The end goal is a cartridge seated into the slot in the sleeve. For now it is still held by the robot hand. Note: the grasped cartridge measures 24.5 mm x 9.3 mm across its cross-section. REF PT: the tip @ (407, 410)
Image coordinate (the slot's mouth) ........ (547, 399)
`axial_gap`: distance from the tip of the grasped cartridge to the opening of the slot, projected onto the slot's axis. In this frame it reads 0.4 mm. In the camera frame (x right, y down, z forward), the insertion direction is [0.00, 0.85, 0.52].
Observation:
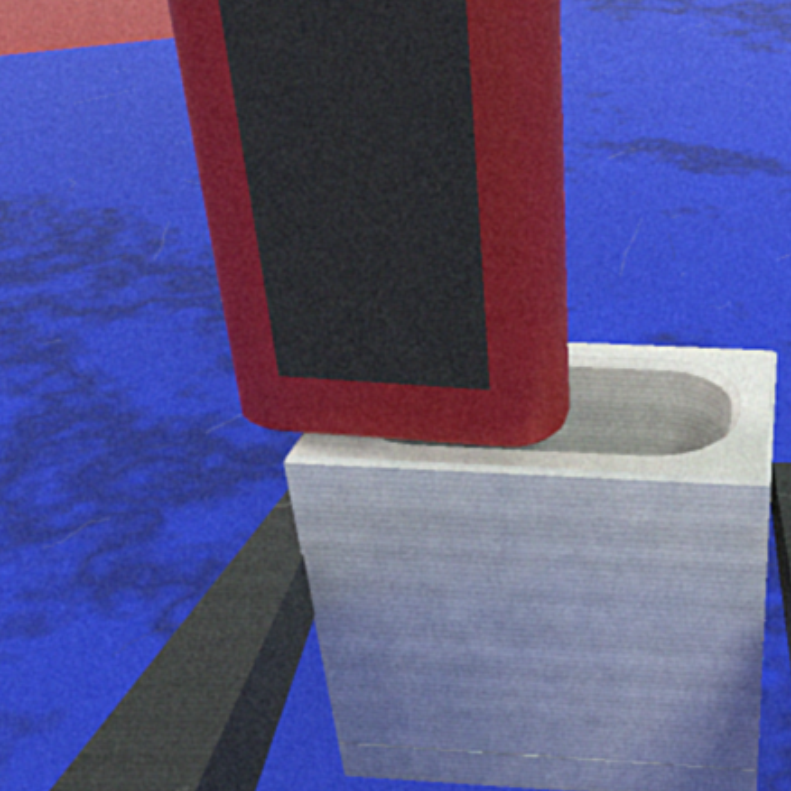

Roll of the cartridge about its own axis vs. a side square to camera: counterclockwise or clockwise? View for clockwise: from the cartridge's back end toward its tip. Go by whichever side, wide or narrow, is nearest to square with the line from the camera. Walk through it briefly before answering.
Across its tip, its midline runs from (257, 400) to (560, 420)
Square to the camera, that would run from (246, 425) to (560, 396)
So it's rolled about 18° clockwise
Answer: Clockwise
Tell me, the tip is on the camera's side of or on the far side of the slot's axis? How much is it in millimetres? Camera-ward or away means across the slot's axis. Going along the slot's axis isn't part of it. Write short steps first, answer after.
Tip at (407, 410), slot at (547, 399)
Gap along the axis ≈ 0.4 mm
Pushed straight in, it lands at (408, 415)
Its miss has a component of 3.3 px towards the camera
Scale that way ≈ 6.54 px/mm
Offset = 3.3 / 6.54 = 0.5 mm
Answer: Camera's side, 0.5 mm
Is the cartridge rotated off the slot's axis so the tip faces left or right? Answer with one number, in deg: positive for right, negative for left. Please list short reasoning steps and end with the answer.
Tip at (407, 410)
20 mm back along its center line: (381, 156)
If it were straight, that would be at (374, 155)
The difference has a component of 7.4 px right
At about 15.13 px/mm, that's 7.4 / 15.13 = 0.5 mm
Its back end leans asin(0.5 / 20) = 1° that way, so its tip points left
Answer: -1
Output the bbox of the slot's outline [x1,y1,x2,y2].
[360, 354, 731, 451]
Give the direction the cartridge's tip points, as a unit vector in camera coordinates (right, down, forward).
[-0.02, 0.85, 0.53]
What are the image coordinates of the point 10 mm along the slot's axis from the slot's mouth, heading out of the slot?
(540, 281)
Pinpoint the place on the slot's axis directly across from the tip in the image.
(547, 394)
